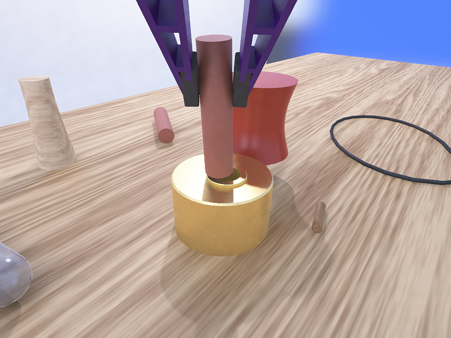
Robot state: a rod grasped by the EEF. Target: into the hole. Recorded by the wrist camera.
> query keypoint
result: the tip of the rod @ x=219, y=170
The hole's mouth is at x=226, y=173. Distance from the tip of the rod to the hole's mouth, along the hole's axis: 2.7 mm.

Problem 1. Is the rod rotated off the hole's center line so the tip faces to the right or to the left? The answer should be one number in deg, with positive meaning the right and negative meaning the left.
+2
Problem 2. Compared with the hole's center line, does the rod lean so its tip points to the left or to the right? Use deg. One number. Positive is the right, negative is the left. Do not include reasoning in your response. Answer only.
+2
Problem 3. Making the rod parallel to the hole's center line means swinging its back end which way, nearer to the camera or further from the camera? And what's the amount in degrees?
further, 5°
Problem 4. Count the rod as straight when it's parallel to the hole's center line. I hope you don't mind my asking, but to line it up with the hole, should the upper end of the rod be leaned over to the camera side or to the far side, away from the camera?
Far side
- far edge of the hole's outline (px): x=226, y=167
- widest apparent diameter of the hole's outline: 28 px
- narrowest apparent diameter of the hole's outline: 14 px
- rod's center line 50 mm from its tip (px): x=215, y=90
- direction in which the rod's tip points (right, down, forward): [0.02, 0.82, 0.57]
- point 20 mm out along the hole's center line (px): x=227, y=144
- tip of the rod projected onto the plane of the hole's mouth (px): x=219, y=173
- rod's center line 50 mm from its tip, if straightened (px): x=220, y=88
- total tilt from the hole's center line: 6°
